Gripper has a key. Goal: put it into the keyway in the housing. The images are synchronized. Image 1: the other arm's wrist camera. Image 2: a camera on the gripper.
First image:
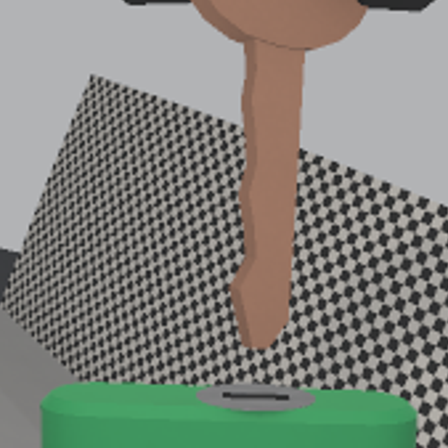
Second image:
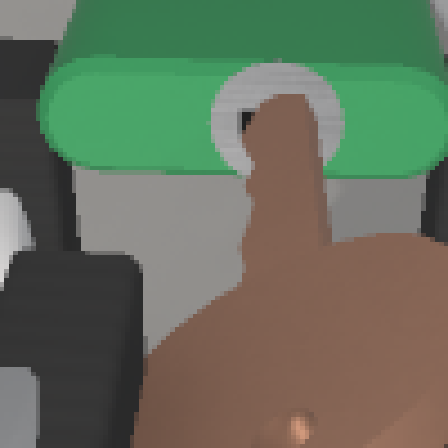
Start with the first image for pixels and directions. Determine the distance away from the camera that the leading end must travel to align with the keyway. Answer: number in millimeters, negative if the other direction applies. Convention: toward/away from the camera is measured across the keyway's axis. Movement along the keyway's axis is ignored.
-3.6
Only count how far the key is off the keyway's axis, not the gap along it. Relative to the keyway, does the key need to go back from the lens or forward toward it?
Forward toward the lens, 3.6 mm.
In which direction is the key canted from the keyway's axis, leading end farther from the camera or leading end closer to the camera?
closer
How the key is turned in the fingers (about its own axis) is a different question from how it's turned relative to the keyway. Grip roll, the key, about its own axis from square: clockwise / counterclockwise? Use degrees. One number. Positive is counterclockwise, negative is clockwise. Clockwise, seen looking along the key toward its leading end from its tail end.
29
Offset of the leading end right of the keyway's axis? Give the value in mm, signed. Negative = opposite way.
-0.3
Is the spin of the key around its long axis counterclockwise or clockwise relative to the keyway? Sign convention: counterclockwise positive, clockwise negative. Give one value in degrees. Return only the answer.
29
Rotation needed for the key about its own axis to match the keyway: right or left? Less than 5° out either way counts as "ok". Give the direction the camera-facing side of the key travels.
left
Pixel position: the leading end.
[254, 347]
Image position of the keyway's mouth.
[255, 396]
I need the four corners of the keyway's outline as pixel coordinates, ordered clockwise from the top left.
[222, 392], [288, 394], [289, 400], [222, 398]
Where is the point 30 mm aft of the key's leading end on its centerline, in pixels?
[271, 72]
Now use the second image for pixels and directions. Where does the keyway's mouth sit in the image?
[276, 123]
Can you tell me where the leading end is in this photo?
[275, 109]
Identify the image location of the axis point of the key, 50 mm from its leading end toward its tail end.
[295, 430]
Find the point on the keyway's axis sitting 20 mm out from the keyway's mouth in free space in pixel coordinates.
[275, 229]
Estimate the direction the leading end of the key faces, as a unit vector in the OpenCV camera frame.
[-0.09, -0.36, 0.93]
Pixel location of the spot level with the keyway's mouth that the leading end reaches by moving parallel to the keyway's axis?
[276, 88]
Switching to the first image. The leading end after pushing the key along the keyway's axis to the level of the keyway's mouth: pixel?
[253, 389]
